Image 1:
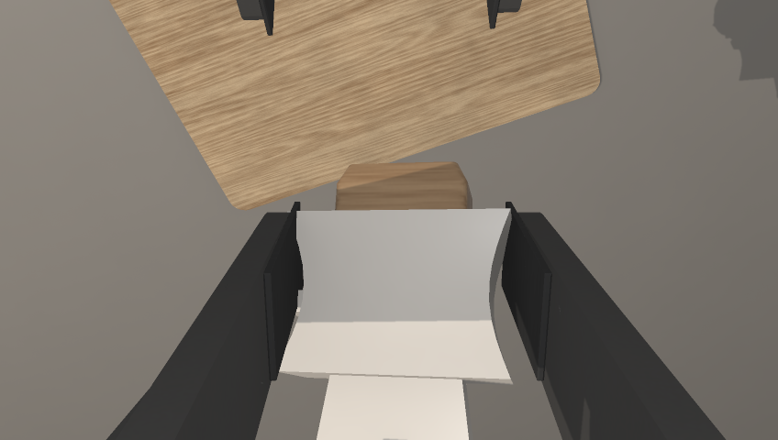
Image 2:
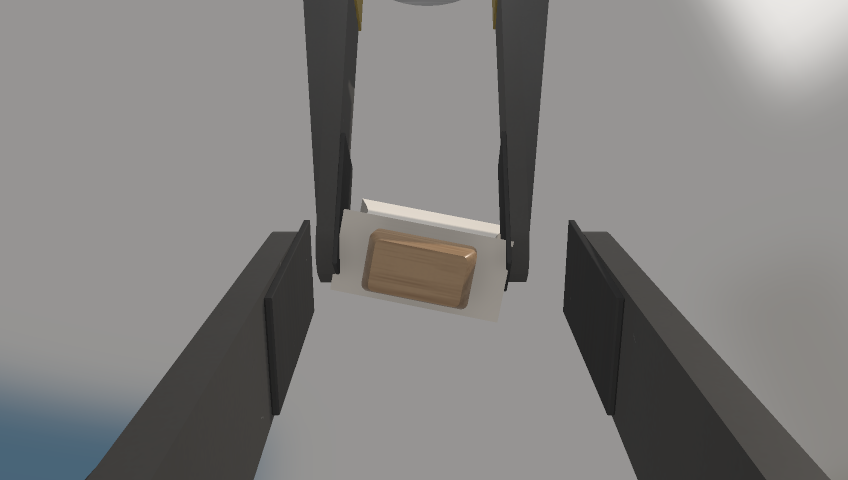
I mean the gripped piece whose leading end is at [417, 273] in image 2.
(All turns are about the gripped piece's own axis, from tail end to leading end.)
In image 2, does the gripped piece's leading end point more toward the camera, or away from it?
toward

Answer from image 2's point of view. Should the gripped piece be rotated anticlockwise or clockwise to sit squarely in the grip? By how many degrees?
11° anticlockwise

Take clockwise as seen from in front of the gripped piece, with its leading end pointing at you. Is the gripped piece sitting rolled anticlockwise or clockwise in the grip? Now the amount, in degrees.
11° clockwise
